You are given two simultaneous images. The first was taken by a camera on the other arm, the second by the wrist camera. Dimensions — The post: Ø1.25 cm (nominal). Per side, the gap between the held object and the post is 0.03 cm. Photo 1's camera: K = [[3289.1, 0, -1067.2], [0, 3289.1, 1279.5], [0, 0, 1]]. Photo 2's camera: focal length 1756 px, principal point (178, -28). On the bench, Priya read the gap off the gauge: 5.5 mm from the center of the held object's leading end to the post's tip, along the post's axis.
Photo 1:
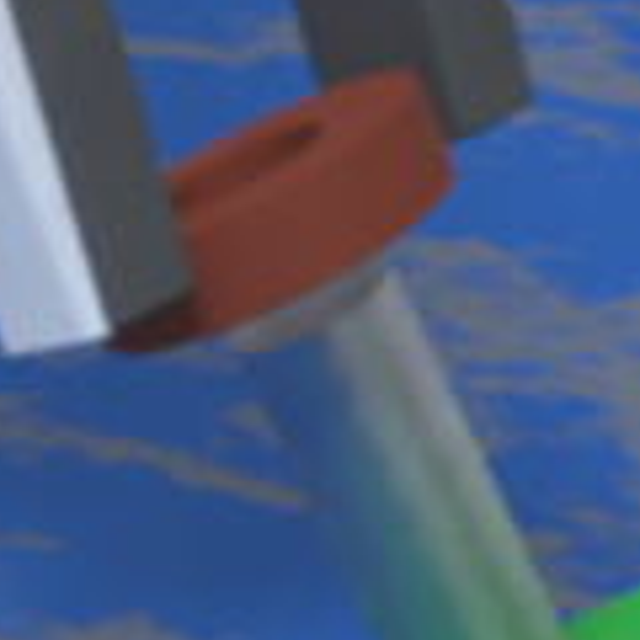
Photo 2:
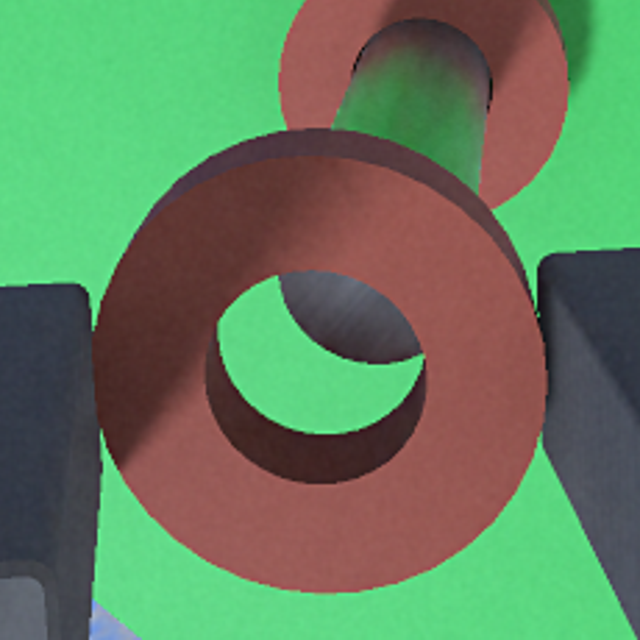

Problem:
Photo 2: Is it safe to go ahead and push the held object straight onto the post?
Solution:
Not yet. Swing the held object's tail end 3.0° left and 4.2° farther from the camera, pivoting on its leading end. Move the held object 2.1 mm right and 2.7 mm closer to the camera. Then guide it straight on.
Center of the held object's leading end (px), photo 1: (276, 261)
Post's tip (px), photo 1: (309, 304)
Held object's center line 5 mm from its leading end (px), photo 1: (249, 203)
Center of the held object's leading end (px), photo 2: (321, 334)
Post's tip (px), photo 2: (372, 274)
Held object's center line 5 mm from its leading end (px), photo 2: (317, 362)
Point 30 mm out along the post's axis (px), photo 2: (316, 488)
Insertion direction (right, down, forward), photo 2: [0.20, -0.18, 0.96]
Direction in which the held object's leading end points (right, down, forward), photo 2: [0.13, -0.13, 0.98]
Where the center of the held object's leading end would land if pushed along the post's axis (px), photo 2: (331, 303)
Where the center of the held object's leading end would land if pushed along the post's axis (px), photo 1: (305, 322)
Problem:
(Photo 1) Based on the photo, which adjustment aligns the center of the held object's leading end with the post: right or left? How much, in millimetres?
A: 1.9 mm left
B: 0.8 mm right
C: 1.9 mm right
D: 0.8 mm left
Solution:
B
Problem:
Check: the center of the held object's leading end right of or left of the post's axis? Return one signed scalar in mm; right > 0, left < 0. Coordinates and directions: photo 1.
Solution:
-0.8
